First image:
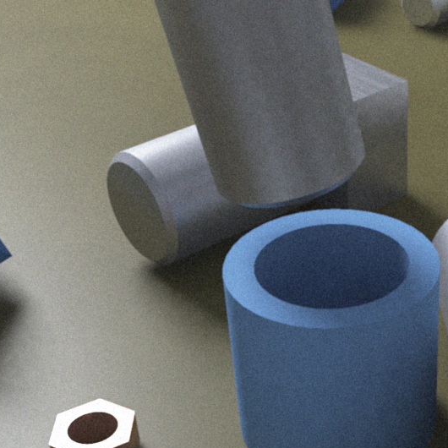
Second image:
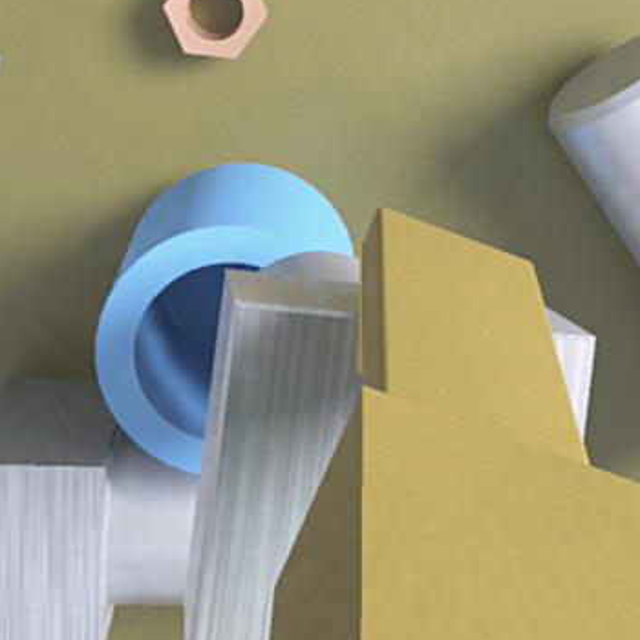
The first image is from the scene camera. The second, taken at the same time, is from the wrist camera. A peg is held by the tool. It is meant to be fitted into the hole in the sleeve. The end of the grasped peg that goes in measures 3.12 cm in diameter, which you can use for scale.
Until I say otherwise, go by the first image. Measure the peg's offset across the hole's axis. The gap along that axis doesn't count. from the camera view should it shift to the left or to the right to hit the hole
to the right

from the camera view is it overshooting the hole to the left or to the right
to the left

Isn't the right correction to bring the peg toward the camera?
Yes

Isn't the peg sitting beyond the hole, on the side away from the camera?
Yes

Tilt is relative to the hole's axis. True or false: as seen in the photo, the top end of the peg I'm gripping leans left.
True

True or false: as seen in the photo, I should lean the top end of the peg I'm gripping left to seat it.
False

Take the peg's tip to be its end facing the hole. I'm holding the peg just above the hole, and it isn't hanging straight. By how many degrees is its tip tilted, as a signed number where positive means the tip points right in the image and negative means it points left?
11.3°

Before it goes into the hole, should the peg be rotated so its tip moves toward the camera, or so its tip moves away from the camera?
It should be rotated so its tip moves away from the camera.

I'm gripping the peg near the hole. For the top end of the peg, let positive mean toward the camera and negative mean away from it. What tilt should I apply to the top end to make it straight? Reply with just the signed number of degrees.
4.4

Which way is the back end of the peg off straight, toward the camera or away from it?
Away from the camera, by 4.4°.
